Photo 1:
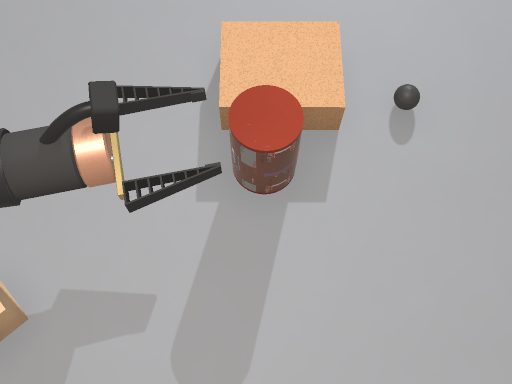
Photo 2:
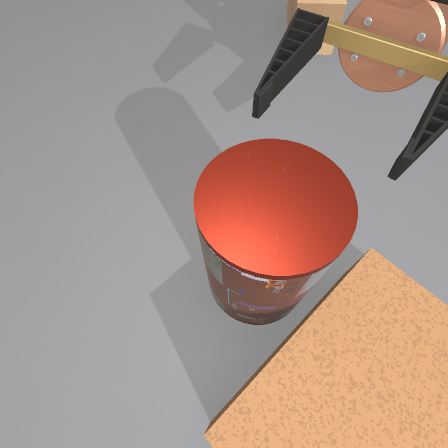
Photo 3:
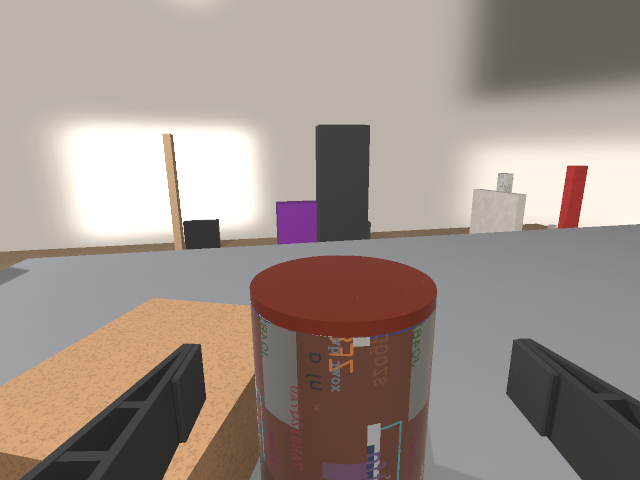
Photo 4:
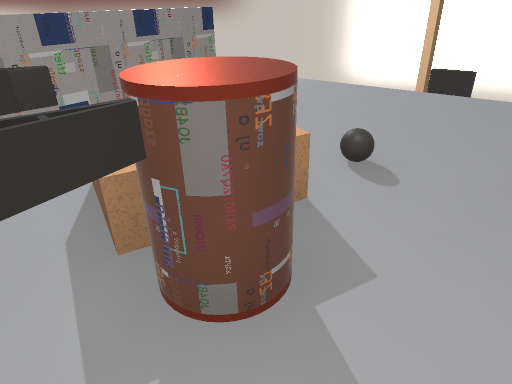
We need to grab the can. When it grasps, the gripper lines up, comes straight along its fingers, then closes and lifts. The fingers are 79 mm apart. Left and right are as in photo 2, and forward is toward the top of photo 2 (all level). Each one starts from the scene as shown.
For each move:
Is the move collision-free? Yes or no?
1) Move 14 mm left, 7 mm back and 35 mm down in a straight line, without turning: Yes
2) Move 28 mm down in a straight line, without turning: Yes
